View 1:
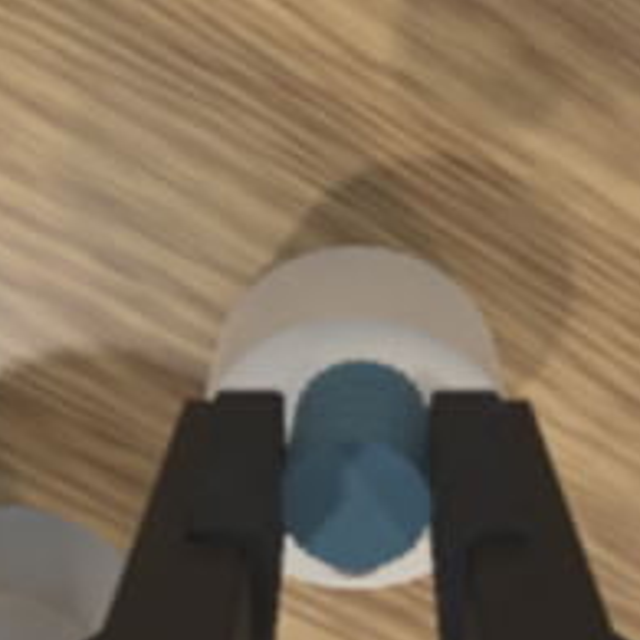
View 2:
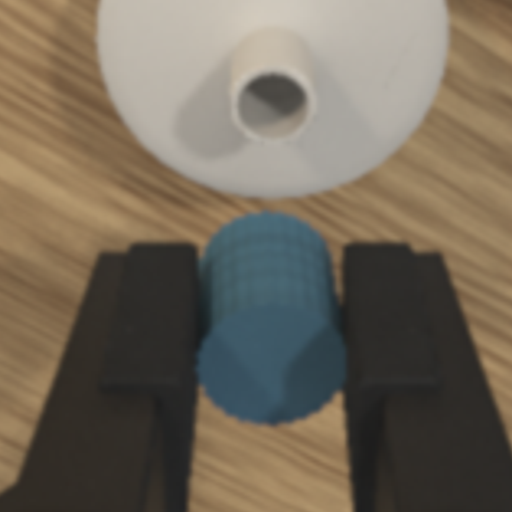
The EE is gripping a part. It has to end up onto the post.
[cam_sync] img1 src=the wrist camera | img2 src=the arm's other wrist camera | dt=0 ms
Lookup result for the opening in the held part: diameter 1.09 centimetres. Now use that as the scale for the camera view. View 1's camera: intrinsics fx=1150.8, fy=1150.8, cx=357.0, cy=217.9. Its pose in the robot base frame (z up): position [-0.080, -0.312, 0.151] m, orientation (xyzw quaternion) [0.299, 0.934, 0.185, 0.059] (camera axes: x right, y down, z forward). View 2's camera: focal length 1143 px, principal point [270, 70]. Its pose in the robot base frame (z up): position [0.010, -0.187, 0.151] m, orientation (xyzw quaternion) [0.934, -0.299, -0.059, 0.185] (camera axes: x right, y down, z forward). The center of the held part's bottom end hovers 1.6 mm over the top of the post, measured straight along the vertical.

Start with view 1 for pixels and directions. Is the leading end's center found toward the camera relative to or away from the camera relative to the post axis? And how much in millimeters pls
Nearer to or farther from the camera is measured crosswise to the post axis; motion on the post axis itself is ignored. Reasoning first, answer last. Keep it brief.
View 1: leading end at [361, 419], post at [355, 551]
View 2: leading end at [266, 269], post at [272, 106]
Let g be the gap along the axis, d the offset away from view 1's camera, and s the offset to the right in view 1
s ≈ 0.9 mm
In view 1 it looks -15.7 mm out along the axis: 0.62 g + 0.78 d = -15.7
In view 2 it looks 20.1 mm out along the axis: 0.41 g - 0.91 d = 20.1
Solving: g = 1.6 mm, d = -21.4 mm
Answer: toward, 21.4 mm
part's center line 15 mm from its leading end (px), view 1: [356, 488]
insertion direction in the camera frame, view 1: [0.00, -0.38, 0.92]
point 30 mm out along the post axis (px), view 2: [273, 237]
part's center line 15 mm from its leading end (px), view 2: [271, 345]
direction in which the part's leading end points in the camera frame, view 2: [-0.04, -0.41, 0.91]
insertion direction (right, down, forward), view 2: [0.00, -0.38, 0.92]
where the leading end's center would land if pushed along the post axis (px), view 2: [266, 262]
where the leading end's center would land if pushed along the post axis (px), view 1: [361, 412]
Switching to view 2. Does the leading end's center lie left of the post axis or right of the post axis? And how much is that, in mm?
left, 0.8 mm
